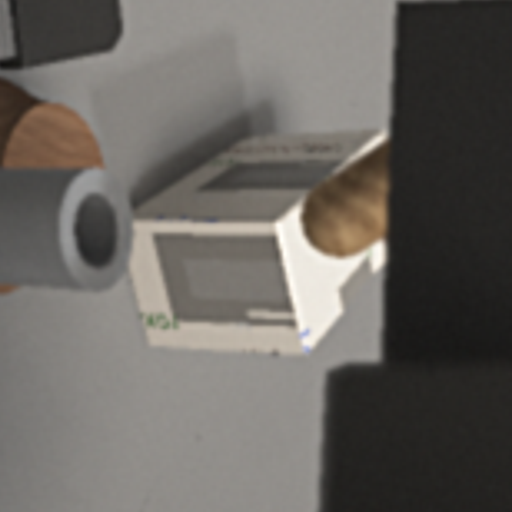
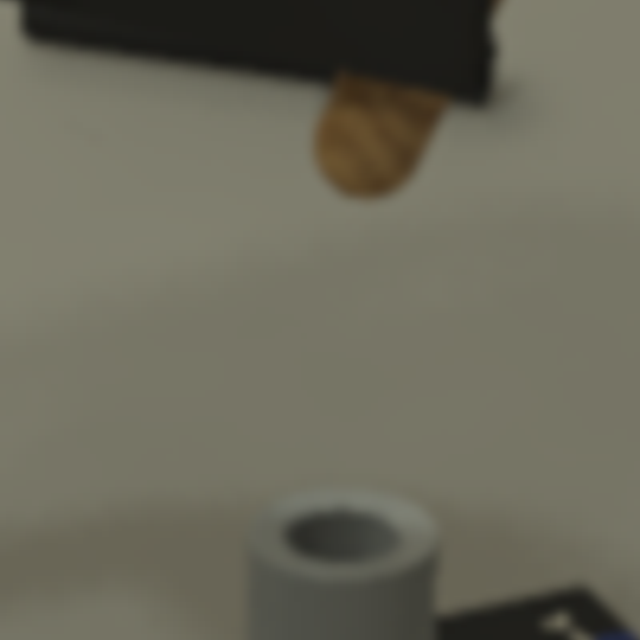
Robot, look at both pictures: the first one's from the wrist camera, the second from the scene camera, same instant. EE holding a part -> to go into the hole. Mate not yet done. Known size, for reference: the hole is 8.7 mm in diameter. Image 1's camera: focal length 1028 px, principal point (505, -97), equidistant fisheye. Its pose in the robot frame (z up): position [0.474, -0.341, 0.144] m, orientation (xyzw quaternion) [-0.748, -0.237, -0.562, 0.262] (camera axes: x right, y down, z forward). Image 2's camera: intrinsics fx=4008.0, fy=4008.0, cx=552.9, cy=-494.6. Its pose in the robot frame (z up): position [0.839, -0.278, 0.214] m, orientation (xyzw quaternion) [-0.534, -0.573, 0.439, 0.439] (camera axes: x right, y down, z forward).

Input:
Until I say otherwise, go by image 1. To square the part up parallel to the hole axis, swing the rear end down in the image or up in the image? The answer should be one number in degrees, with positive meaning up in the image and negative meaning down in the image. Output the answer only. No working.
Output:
-29
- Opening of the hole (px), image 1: (98, 230)
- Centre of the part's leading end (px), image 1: (310, 238)
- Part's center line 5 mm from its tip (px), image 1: (347, 214)
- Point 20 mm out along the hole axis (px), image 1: (248, 232)
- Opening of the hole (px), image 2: (342, 533)
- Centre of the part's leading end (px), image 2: (342, 193)
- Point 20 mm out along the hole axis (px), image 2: (348, 286)
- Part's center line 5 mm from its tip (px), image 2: (373, 132)
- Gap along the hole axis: 27 mm
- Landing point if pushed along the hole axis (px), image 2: (334, 532)
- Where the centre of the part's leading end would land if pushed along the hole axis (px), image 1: (97, 235)
